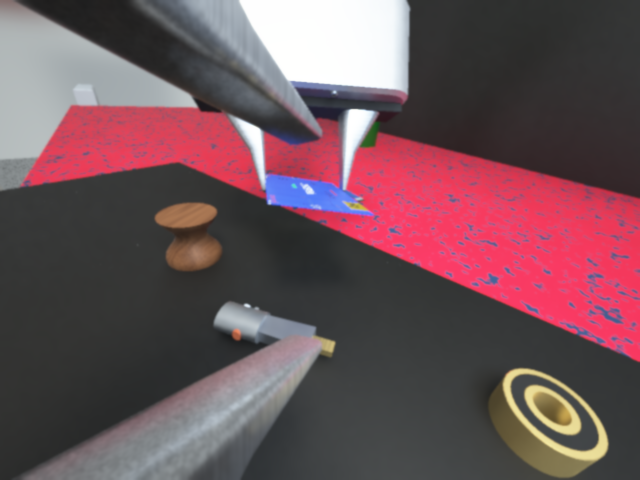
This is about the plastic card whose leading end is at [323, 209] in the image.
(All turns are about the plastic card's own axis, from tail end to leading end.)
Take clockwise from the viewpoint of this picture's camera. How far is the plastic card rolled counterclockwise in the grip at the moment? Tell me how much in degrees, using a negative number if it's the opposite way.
-7.6
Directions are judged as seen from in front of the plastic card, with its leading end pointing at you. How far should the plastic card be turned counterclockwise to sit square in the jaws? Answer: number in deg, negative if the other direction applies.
7.6
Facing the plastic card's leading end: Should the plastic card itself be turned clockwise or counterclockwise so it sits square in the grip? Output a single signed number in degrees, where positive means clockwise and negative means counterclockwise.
-7.6
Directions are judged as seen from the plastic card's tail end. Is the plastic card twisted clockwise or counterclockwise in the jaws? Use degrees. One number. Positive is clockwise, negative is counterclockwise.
-7.6
